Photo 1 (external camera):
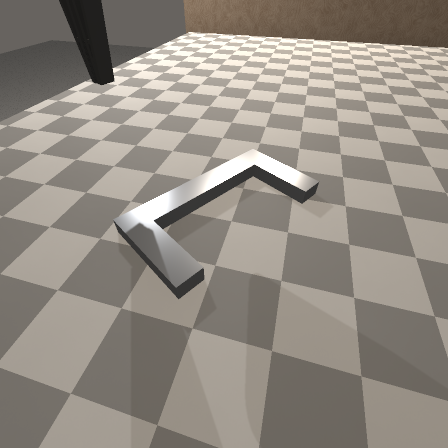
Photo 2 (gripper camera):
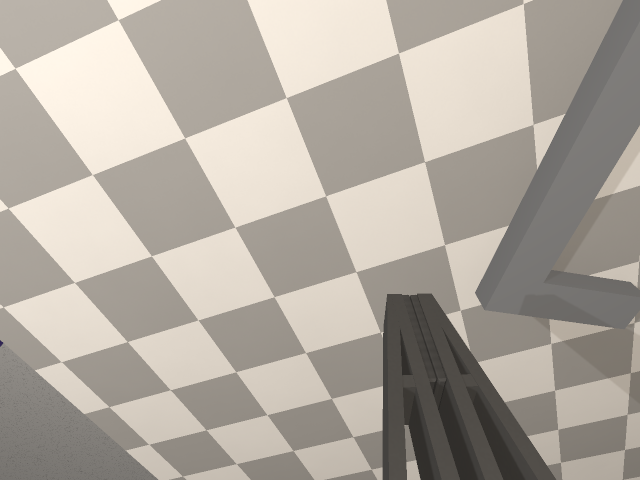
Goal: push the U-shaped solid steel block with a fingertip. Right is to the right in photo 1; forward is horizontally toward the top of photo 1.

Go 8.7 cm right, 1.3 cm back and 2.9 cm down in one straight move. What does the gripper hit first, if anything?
Nothing
